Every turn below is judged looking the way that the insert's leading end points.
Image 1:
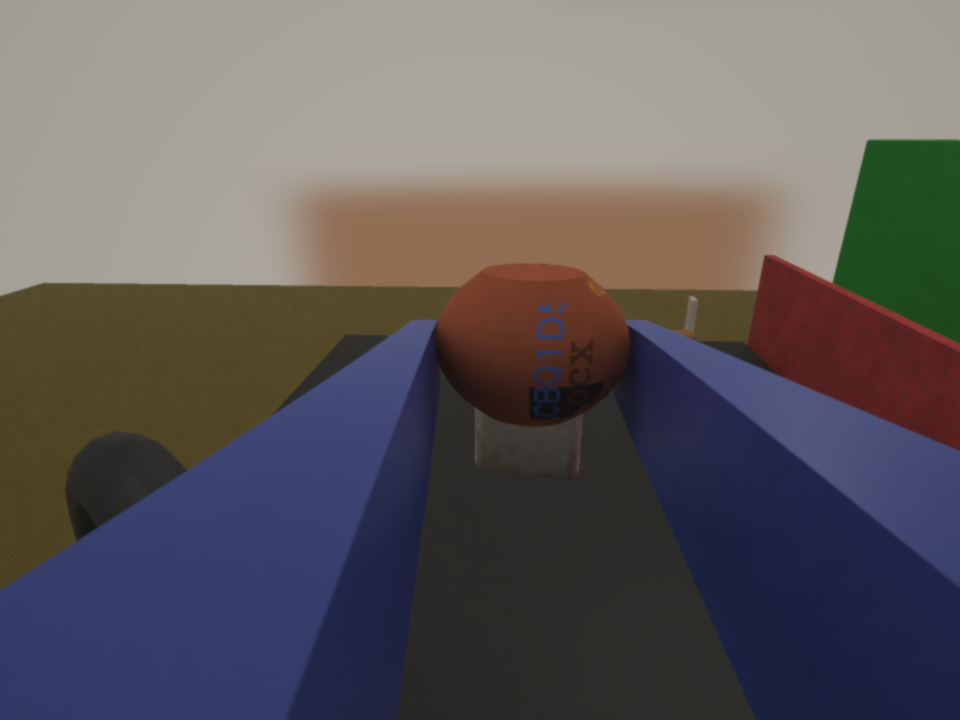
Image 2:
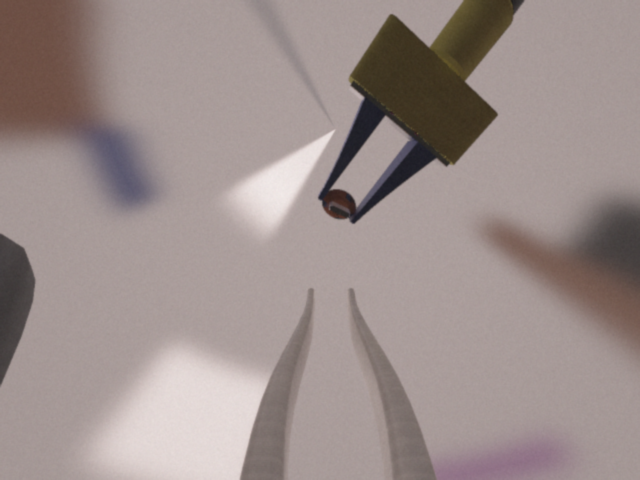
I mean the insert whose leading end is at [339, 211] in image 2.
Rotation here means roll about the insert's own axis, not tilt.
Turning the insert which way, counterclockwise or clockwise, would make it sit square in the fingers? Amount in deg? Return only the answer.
10 degrees counterclockwise

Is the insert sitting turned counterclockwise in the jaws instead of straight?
no
